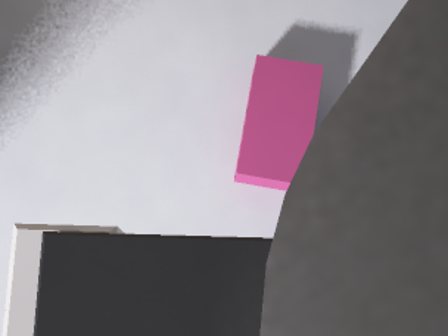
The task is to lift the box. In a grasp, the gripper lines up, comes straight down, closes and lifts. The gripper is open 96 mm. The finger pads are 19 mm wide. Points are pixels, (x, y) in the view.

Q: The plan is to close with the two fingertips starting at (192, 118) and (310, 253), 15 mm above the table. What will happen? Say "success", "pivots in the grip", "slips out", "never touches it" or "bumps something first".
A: slips out
